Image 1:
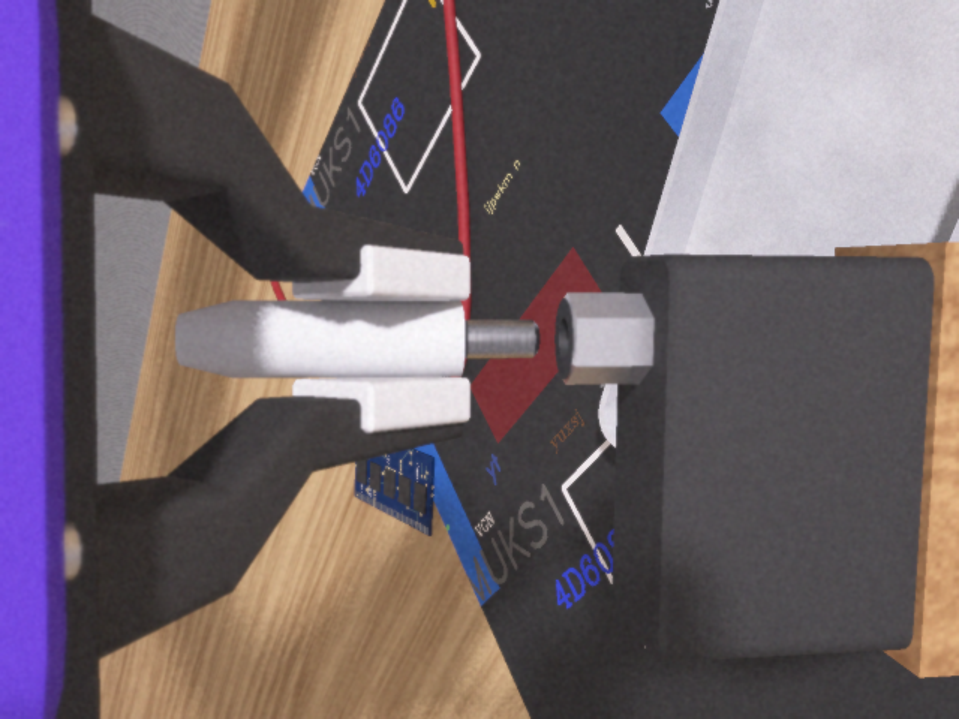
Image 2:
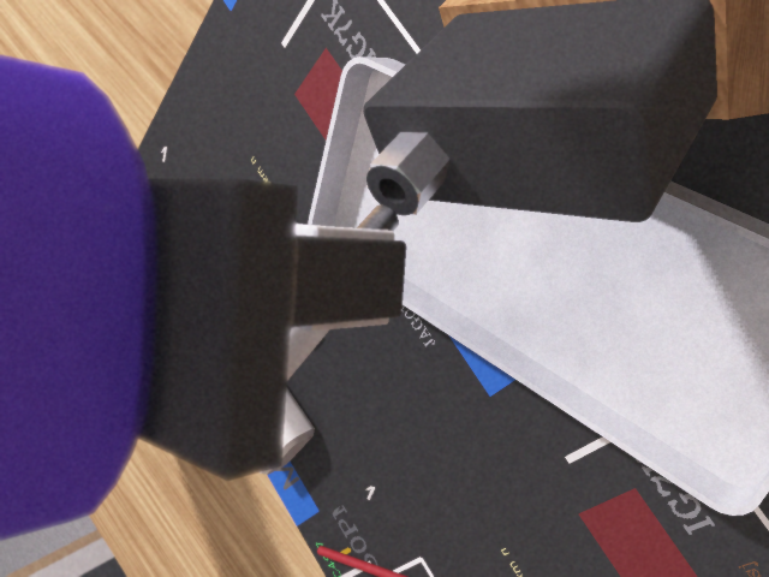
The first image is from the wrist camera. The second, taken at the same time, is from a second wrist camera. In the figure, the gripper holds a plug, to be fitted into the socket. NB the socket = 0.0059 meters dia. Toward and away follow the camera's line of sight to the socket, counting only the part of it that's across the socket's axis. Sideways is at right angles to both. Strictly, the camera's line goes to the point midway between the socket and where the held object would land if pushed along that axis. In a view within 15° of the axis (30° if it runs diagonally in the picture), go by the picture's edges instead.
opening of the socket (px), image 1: (564, 339)
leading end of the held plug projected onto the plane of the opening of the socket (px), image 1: (559, 338)
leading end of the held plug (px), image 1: (537, 338)
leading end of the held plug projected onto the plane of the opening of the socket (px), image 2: (397, 203)
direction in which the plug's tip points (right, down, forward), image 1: [0.99, 0.00, 0.13]
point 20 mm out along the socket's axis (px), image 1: (420, 339)
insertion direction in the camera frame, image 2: [0.54, -0.67, 0.51]
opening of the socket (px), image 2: (392, 191)
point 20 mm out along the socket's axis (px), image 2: (329, 260)
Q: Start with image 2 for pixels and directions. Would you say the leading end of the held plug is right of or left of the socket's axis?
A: right
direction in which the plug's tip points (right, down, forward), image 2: [0.54, -0.67, 0.51]
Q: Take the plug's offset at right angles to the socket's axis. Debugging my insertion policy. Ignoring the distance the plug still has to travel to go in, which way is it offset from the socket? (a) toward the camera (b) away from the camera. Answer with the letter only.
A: b
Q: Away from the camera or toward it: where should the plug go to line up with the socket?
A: Toward it
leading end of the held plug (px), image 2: (388, 214)
